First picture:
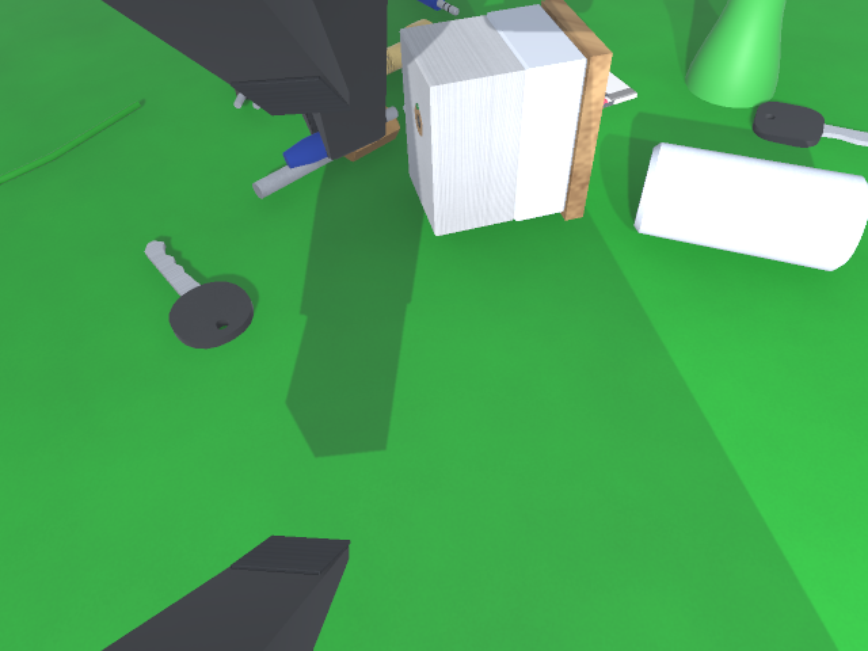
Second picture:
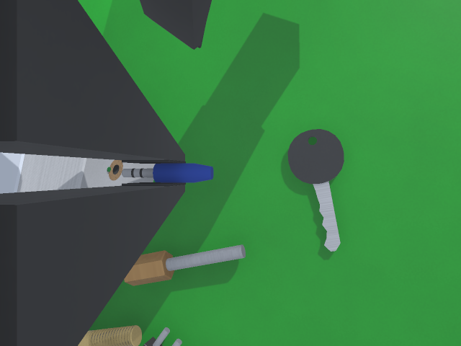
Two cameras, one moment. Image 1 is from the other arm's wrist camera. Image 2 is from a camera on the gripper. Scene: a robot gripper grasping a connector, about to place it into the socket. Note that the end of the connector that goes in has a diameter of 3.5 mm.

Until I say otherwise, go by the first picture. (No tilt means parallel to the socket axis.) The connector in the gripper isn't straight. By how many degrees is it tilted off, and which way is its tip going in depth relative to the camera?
8.7°, tip away from the camera
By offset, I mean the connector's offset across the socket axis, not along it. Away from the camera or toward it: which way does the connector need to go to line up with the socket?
away
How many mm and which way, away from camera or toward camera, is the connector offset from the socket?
3 mm toward the camera.
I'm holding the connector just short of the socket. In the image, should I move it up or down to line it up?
down
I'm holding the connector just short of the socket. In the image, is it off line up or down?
up
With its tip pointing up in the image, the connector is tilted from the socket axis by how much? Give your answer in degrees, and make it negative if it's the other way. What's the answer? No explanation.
+12.9
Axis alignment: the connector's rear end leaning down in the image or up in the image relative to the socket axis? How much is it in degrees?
Down, 12.9 degrees
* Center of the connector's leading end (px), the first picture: (396, 111)
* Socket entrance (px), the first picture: (418, 120)
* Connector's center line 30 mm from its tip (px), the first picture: (305, 152)
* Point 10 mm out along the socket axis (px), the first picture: (386, 126)
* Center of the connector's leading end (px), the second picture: (123, 172)
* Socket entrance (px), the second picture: (115, 169)
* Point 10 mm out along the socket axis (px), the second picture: (136, 175)
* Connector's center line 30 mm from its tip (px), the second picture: (196, 172)
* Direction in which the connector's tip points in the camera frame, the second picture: [-0.98, 0.00, 0.19]
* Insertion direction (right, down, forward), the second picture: [-0.93, -0.24, 0.29]
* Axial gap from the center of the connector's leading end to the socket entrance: 0.007 m
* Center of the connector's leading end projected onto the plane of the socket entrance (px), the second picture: (108, 168)
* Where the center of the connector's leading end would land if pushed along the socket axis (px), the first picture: (418, 107)
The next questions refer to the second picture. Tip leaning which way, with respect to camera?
Toward the camera.
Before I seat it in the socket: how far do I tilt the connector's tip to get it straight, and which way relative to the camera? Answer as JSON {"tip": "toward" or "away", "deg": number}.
{"tip": "away", "deg": 4.2}
